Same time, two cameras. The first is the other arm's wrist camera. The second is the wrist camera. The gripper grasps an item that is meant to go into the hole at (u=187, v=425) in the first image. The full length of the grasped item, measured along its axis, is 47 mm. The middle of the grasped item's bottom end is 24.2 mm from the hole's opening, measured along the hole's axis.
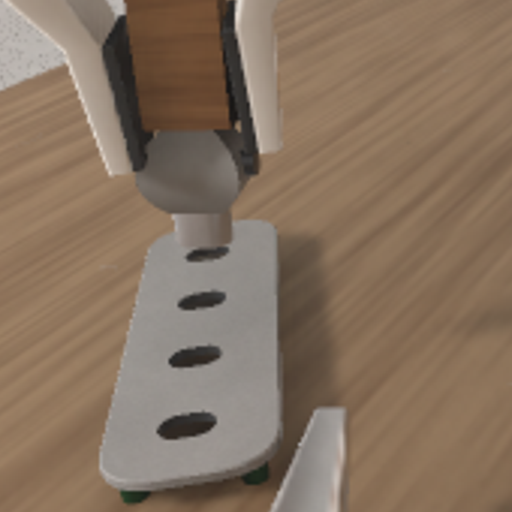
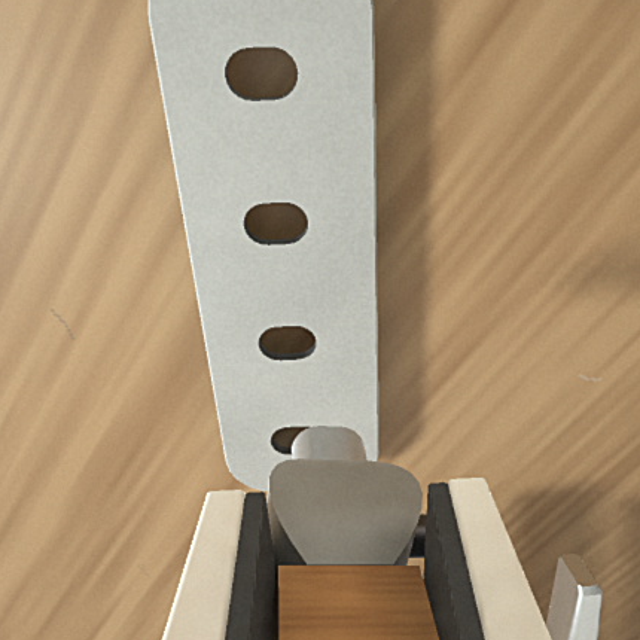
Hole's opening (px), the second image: [296, 440]
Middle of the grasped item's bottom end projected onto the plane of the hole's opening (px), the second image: [326, 343]
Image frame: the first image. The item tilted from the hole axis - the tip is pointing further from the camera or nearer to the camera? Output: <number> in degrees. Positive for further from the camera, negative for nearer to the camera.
-3.2
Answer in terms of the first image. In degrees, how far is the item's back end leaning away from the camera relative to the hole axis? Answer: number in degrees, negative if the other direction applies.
3.2
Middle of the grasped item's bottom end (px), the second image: [327, 445]
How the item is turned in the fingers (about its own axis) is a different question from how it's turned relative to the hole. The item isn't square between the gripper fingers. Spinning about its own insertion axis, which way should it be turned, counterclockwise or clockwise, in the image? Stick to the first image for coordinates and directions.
counterclockwise
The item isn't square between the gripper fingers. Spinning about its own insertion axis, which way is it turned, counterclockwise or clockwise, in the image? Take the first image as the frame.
clockwise
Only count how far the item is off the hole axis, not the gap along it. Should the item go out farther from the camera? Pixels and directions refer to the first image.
No
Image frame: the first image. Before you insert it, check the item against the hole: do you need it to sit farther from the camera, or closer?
Closer
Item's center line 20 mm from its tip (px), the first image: [192, 135]
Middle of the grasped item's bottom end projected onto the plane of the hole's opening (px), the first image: [231, 352]
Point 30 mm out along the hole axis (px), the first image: [147, 275]
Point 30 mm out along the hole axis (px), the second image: [289, 590]
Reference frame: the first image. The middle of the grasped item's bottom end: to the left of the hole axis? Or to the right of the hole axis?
Right
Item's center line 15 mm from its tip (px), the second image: [339, 534]
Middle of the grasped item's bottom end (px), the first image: [205, 241]
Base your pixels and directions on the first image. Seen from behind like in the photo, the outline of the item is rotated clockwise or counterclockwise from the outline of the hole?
clockwise
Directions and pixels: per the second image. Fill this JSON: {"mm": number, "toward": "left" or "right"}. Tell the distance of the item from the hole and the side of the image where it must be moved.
{"mm": 5.3, "toward": "left"}
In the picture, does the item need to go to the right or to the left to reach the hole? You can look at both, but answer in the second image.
It needs to go to the left.
